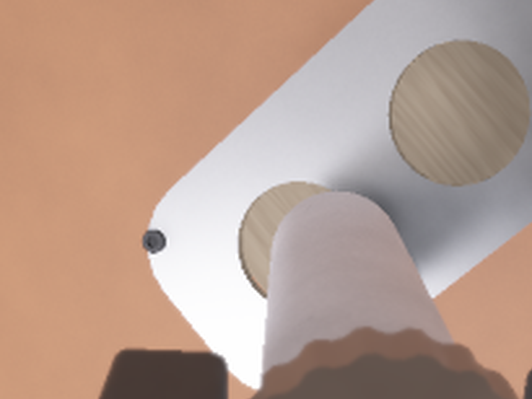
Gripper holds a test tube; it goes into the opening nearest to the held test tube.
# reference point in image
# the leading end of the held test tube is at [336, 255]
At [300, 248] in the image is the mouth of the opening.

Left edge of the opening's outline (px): [237, 245]
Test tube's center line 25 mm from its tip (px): [341, 284]
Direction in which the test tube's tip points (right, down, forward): [-0.01, -0.33, 0.94]
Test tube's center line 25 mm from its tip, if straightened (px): [303, 280]
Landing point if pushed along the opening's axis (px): [340, 252]
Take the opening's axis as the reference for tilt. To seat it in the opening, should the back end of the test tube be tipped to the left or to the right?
left
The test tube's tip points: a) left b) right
a
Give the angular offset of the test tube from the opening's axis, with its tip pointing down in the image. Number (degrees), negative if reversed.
-1
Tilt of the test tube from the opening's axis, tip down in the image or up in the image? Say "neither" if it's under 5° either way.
neither
